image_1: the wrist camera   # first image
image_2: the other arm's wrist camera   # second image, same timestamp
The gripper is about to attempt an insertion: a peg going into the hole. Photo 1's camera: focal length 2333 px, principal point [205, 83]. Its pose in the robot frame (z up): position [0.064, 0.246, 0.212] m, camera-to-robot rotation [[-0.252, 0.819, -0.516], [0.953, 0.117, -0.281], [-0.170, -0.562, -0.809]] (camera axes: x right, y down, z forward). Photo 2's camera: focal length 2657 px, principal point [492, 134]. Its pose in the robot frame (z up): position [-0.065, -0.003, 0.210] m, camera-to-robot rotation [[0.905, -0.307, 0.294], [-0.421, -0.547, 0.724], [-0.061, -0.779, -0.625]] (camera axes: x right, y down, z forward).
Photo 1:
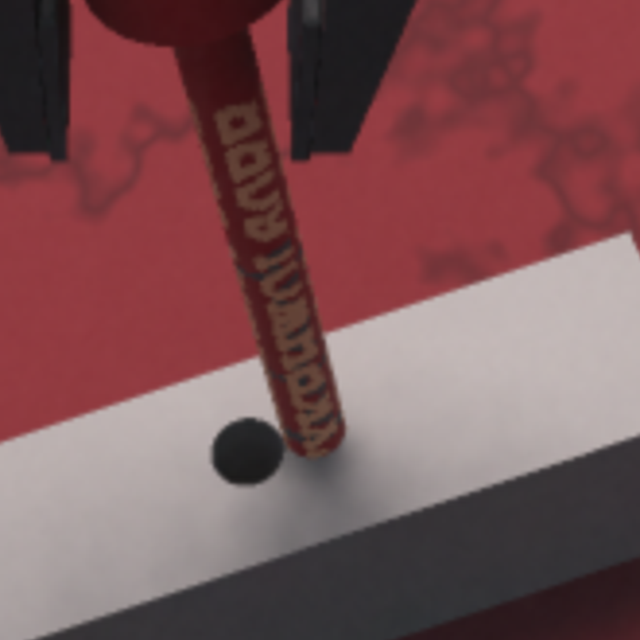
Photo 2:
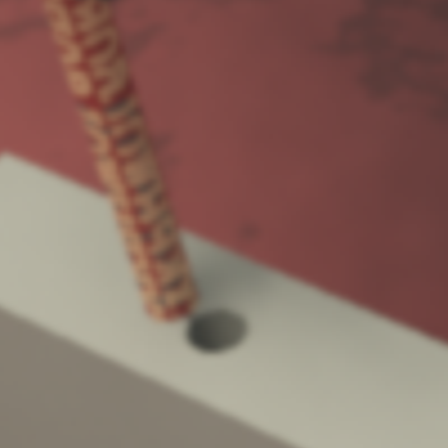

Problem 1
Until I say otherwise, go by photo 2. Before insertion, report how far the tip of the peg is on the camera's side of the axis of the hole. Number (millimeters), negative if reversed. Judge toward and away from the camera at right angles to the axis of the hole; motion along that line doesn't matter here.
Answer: -4.8
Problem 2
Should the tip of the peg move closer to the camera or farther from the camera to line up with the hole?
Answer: closer
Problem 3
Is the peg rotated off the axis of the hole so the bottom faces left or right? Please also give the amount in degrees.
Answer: 5 deg right
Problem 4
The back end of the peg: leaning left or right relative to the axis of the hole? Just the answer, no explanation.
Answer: left
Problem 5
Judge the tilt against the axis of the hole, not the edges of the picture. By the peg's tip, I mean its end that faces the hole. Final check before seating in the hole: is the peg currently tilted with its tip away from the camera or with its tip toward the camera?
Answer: It is tilted with its tip 3° away from the camera.
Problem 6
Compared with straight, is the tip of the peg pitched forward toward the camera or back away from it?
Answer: The tip is pitched back away from the camera.
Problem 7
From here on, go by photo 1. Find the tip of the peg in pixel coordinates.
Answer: [314, 432]
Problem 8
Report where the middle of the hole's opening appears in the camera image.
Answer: [247, 451]
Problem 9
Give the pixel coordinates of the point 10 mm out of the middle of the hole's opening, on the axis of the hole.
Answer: [229, 400]
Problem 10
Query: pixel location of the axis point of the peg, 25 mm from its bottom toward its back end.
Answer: [270, 265]
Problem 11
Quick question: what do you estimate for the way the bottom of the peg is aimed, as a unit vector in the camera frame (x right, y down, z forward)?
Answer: [0.18, 0.64, 0.74]
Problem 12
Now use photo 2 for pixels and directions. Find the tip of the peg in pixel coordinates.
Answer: [173, 304]
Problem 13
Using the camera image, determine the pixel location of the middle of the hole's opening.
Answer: [216, 331]
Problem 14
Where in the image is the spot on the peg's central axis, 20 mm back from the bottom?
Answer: [129, 166]
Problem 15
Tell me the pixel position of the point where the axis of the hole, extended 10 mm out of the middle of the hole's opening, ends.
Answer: [204, 258]
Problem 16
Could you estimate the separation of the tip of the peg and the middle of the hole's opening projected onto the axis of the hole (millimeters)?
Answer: 0.4
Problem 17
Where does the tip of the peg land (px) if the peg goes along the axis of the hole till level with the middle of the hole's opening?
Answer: [173, 307]
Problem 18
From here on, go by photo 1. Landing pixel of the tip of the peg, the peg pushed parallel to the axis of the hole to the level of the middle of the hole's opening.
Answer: [315, 434]
